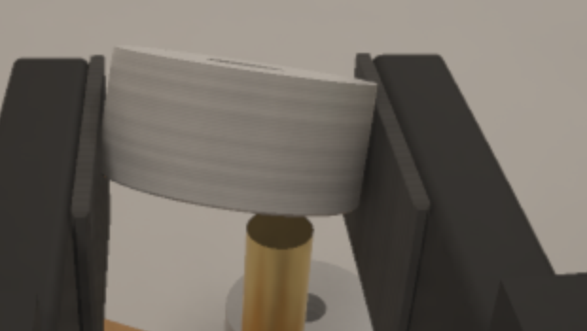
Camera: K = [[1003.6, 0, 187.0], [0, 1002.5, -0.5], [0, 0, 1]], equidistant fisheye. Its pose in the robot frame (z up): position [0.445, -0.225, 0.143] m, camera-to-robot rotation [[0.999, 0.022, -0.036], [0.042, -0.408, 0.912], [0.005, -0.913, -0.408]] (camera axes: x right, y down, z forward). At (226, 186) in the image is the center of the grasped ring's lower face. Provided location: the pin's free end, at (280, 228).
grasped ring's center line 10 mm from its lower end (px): (240, 99)
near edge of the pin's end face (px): (279, 249)
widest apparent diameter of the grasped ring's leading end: 264 px
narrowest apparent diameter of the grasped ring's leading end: 41 px
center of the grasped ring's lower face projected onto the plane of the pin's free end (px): (225, 239)
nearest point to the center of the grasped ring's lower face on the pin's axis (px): (283, 176)
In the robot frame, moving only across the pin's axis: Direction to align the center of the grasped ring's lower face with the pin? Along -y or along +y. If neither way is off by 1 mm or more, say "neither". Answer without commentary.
+y
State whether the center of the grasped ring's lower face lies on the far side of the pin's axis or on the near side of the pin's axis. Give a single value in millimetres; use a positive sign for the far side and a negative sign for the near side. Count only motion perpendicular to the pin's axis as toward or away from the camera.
-2.6
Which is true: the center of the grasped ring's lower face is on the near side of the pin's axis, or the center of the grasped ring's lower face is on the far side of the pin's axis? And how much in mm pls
2.6 mm to the near side
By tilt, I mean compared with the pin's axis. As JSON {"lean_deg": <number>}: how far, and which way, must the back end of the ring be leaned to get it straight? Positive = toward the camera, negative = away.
{"lean_deg": 26}
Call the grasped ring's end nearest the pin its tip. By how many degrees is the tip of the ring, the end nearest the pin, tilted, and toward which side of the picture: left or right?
6° to the left
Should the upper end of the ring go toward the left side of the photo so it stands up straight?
Yes
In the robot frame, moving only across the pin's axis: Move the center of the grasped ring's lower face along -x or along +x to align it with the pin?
+x
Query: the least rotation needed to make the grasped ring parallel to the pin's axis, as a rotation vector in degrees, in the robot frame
[25, -7, 0]
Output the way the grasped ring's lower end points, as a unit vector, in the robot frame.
[-0.12, -0.43, -0.89]
